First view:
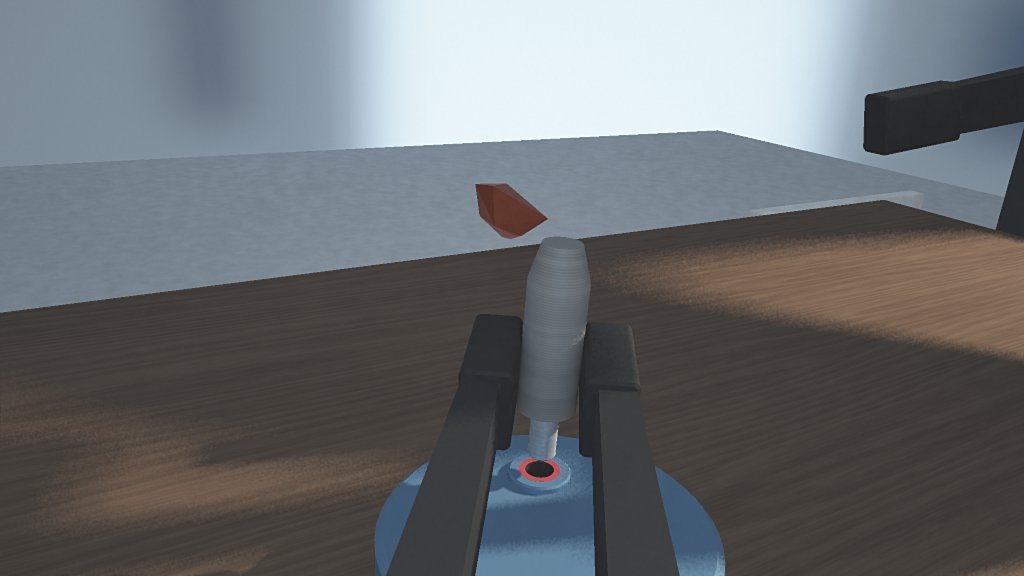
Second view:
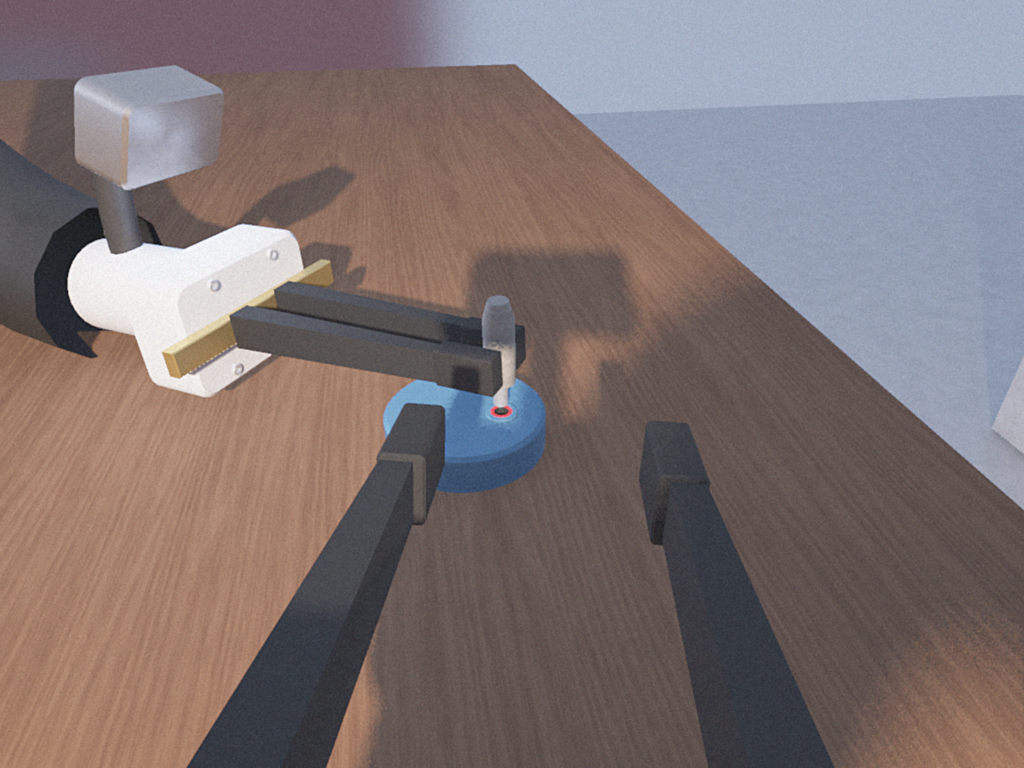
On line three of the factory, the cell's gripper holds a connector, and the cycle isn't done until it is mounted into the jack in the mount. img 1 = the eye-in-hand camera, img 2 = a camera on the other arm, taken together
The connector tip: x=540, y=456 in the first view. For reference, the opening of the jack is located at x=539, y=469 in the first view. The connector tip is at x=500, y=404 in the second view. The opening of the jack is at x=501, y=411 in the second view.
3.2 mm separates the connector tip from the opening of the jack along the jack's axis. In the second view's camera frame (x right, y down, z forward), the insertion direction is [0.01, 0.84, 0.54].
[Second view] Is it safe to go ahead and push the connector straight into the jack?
Yes. It's lined up and straight, so guide it straight in.
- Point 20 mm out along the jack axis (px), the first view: x=545, y=379
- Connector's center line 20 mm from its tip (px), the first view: x=550, y=364
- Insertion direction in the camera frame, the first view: [-0.05, 0.93, 0.35]
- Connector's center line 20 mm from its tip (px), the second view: x=499, y=359
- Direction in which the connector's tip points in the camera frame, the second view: [0.02, 0.83, 0.56]
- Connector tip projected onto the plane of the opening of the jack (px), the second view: x=501, y=411
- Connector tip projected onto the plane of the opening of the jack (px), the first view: x=540, y=469
